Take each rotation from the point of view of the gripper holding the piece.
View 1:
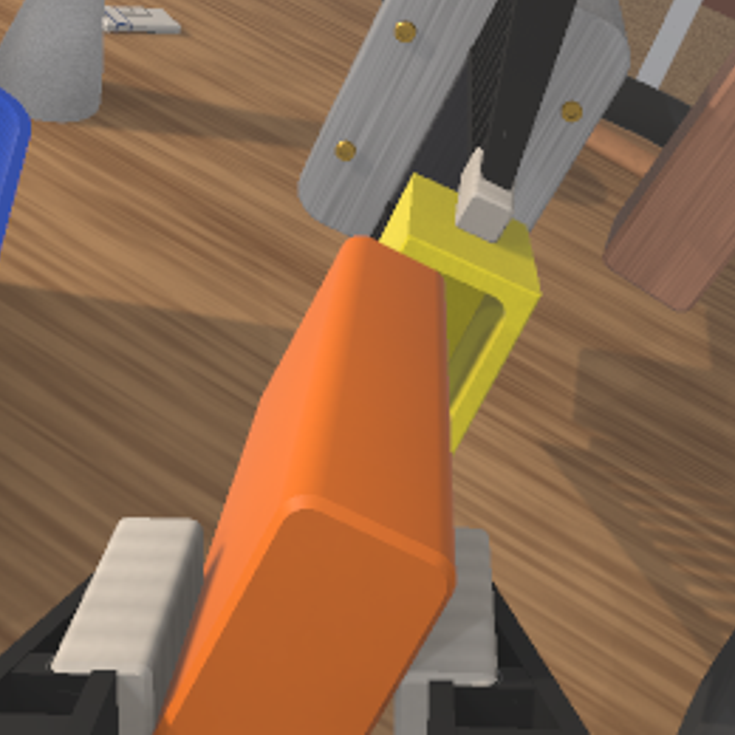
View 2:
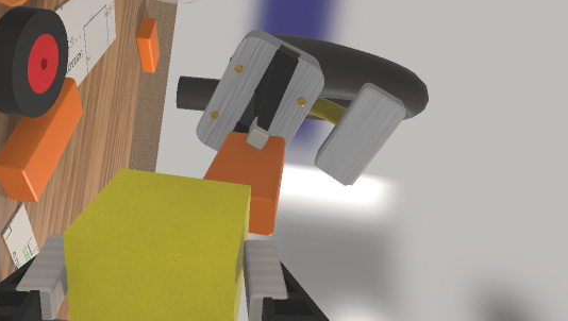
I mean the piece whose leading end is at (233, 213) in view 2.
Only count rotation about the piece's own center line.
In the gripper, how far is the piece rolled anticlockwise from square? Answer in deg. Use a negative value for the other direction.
-26
